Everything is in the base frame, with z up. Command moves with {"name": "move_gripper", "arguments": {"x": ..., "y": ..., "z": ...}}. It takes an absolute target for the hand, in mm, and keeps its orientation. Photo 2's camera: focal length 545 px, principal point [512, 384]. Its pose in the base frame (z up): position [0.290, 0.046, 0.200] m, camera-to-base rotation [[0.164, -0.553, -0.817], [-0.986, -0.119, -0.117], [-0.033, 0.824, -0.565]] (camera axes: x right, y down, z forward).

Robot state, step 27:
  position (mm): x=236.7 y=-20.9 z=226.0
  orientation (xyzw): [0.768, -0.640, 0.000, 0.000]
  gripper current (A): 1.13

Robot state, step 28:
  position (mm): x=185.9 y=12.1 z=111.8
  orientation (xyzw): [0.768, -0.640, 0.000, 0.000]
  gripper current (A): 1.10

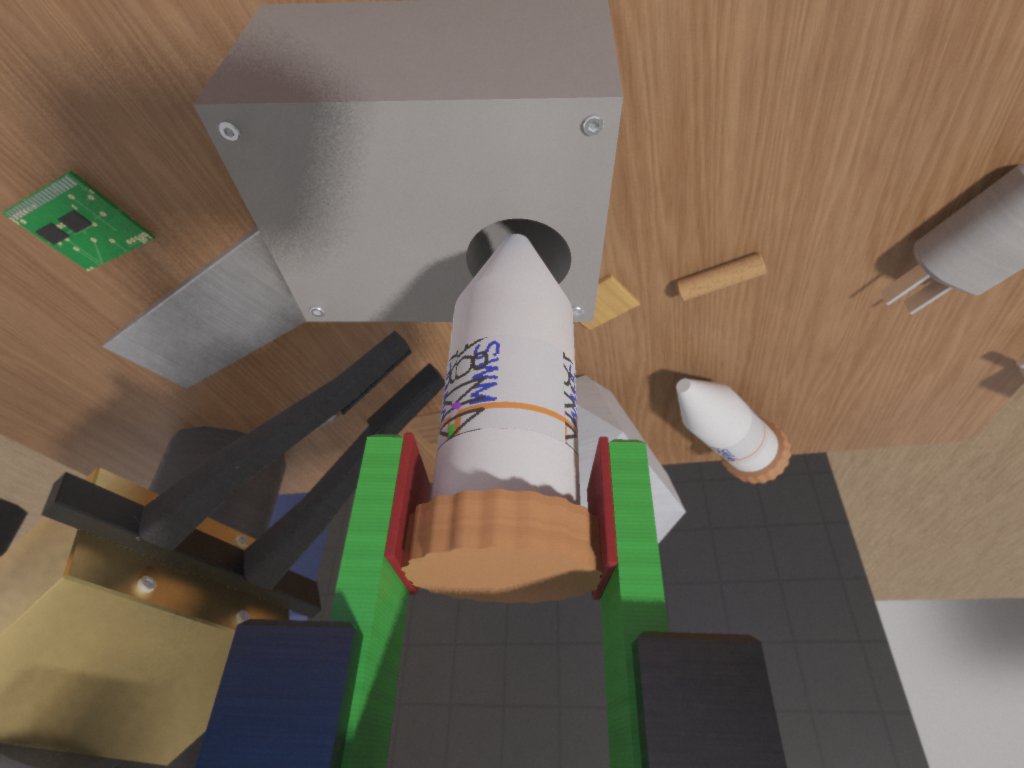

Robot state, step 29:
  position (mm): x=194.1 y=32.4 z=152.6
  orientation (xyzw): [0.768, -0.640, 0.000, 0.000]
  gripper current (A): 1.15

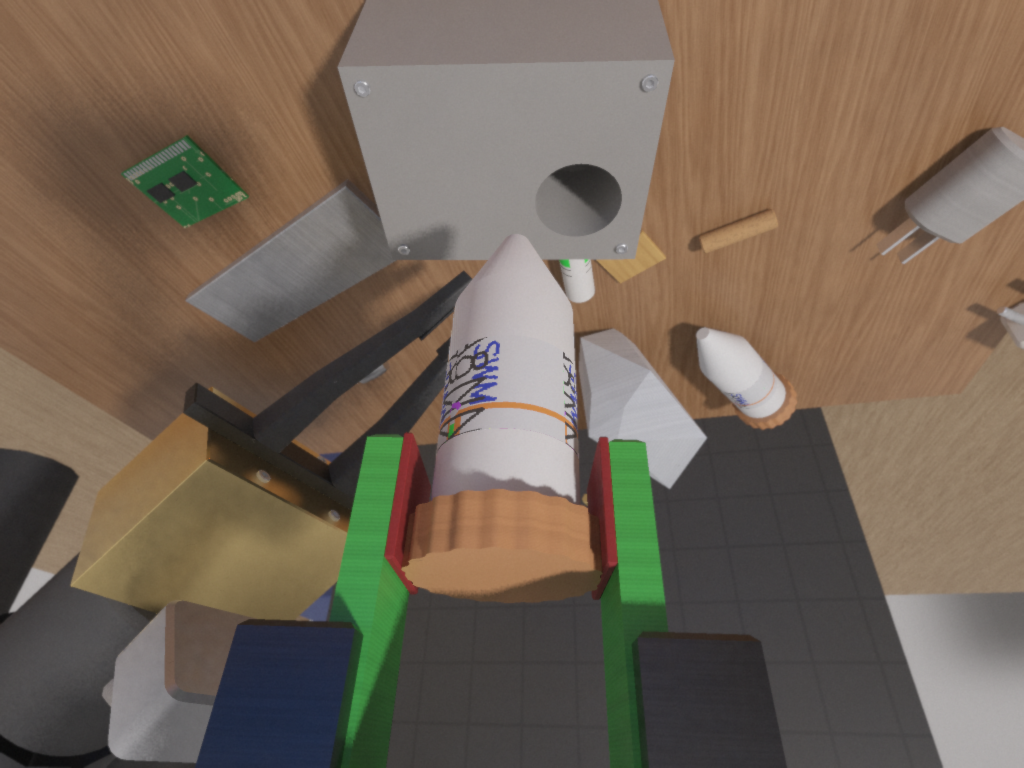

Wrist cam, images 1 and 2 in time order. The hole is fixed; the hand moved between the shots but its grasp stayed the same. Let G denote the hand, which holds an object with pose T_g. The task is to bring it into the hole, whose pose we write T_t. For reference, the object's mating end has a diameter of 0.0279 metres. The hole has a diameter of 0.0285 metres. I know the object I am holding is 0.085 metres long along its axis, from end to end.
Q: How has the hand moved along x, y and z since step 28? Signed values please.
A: x=8.2 y=20.3 z=40.8

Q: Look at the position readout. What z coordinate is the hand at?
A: 152.6 mm
